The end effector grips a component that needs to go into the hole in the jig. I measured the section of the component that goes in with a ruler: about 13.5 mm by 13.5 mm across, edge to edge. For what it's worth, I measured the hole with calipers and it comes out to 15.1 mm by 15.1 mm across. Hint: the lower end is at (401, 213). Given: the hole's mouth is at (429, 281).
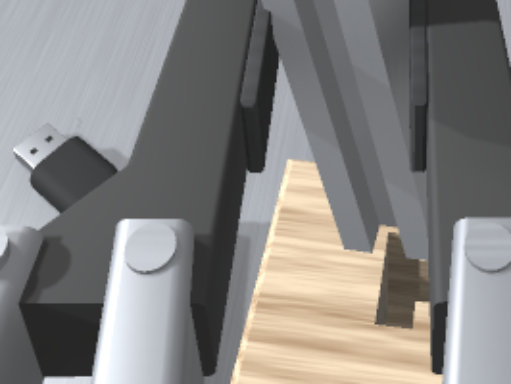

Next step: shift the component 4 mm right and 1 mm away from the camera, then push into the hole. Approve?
Not yet. Tilt the component's top 9.8° right, pivoting on its lower end. Turn it 6.9° counterclockwise, as seen from its top. Then make that move, and slide it straight in.
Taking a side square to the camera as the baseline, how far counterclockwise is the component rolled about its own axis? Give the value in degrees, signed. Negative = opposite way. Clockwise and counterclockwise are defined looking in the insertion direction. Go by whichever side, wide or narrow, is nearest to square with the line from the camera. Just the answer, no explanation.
-28.1
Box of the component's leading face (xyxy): [350, 173, 449, 258]
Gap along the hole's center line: 18 mm
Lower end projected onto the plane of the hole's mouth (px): (400, 285)
